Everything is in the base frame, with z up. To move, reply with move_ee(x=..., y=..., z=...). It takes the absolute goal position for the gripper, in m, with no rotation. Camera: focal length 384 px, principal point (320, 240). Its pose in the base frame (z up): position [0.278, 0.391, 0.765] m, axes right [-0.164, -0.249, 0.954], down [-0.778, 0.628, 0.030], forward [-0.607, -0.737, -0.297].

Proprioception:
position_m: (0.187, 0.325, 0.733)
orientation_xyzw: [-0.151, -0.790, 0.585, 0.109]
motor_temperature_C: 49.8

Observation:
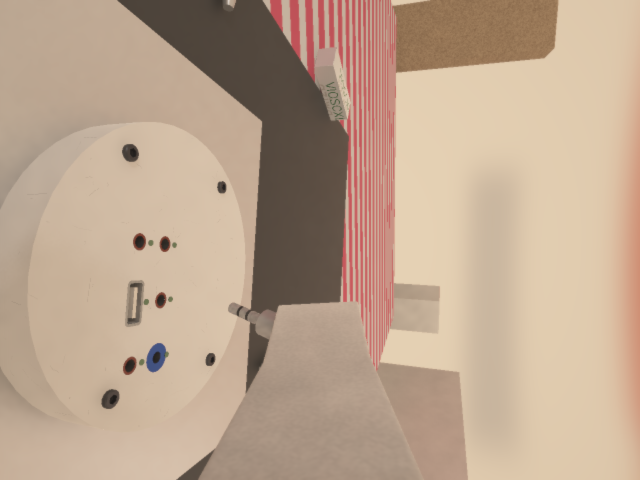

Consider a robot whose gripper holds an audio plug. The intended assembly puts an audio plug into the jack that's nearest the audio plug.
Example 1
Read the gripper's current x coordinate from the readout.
0.187 m
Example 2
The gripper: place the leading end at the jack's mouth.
move_ee(x=0.187, y=0.325, z=0.706)
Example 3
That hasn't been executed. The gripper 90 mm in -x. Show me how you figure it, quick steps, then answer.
Now at (0.187, 0.325, 0.733)
Move by (-0.090, 0.000, 0.000)
x: 0.187 - 0.090 = 0.097
y: 0.325 + 0.000 = 0.325
z: 0.733 + 0.000 = 0.733
So: move_ee(x=0.097, y=0.325, z=0.733)
